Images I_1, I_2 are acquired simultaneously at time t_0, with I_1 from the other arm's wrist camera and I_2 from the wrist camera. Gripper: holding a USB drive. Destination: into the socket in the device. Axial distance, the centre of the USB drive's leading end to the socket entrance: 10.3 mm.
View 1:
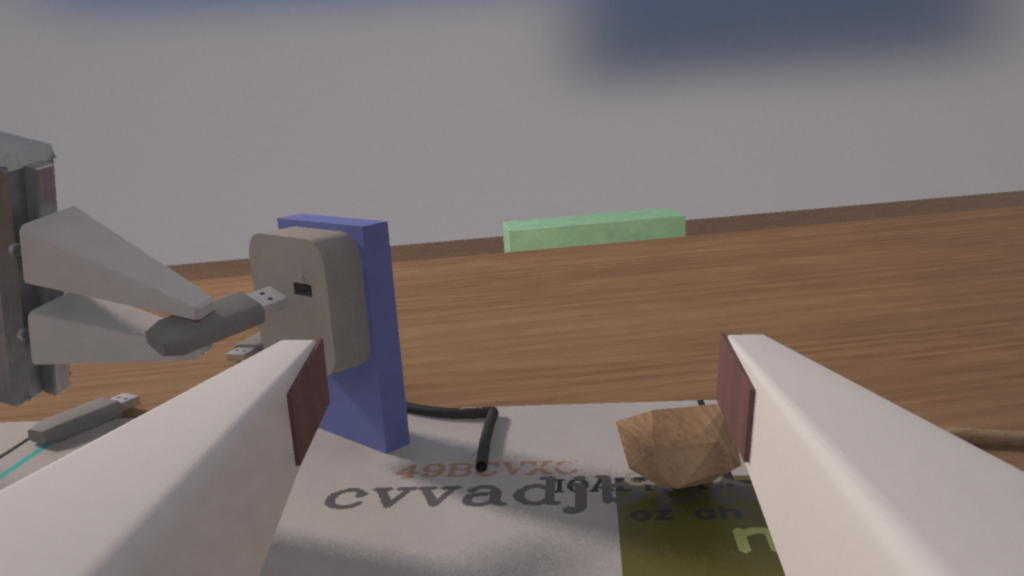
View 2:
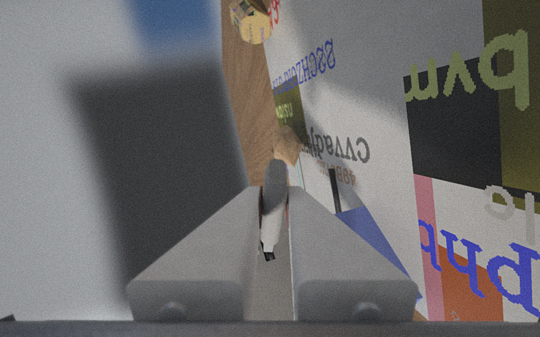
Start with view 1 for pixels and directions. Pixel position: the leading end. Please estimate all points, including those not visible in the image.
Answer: [279, 296]
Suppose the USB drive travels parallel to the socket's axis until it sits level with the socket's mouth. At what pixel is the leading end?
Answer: [301, 290]
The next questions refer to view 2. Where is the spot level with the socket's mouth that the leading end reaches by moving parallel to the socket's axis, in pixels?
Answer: [268, 250]
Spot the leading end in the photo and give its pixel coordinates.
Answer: [268, 241]
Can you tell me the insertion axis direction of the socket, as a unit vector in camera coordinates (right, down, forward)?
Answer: [0.03, 0.67, 0.74]
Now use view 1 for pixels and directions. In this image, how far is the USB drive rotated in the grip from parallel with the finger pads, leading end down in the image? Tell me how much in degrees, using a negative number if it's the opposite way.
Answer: -6
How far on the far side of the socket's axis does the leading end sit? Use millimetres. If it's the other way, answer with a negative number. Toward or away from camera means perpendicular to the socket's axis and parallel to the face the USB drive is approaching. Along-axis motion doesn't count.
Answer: 0.8
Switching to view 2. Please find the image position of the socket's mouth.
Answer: [267, 249]
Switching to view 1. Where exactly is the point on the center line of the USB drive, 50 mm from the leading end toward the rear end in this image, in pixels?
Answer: [156, 343]
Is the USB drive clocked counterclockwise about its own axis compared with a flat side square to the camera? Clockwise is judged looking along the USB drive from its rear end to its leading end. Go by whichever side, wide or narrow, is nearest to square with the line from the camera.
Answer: No
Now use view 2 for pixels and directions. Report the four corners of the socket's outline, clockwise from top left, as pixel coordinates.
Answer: [259, 240], [268, 237], [275, 259], [266, 261]
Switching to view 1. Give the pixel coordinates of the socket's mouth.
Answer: [302, 289]
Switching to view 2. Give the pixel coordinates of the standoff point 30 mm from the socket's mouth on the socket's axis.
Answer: [265, 218]
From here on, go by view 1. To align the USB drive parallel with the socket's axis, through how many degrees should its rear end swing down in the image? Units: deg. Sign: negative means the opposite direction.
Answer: -6
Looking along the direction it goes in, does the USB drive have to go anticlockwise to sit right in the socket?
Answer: Yes
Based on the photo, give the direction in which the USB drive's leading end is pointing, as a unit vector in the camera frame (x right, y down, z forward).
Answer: [0.67, -0.31, 0.68]
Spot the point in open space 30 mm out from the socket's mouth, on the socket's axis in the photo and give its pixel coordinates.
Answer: [233, 307]
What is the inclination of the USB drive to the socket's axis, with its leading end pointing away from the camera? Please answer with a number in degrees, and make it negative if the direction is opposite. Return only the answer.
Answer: -1
